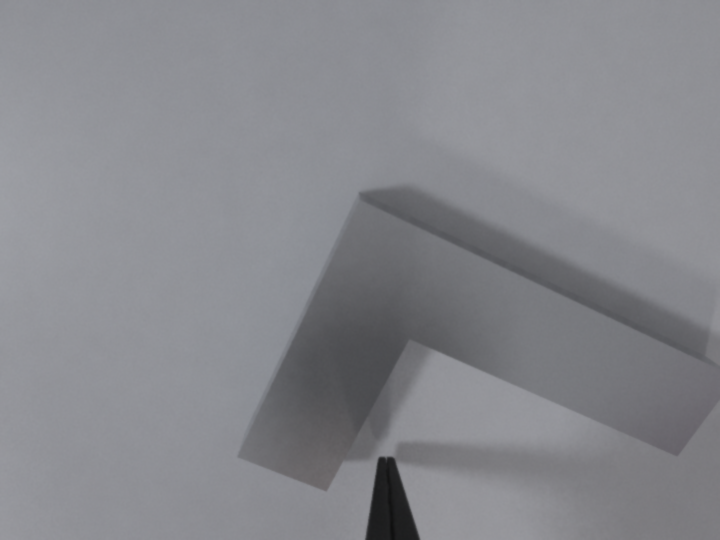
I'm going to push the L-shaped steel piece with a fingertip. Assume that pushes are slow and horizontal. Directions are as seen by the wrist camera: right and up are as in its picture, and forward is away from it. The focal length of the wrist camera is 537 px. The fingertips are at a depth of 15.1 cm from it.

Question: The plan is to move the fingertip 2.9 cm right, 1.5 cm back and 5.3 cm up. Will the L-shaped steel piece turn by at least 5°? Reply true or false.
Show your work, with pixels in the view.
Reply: The push goes from (385, 463) to (504, 276).
In the view, it goes mostly up.
The center of mass is at (458, 347).
The push's line passes through the center of mass.
Pushing up, through the center of mass, slides it with almost no turn.
Answer: false

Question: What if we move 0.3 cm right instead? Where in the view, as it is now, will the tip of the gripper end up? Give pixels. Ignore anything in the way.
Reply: (398, 463)

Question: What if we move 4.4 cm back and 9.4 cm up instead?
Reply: (396, 71)

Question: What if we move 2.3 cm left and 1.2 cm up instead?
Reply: (304, 421)
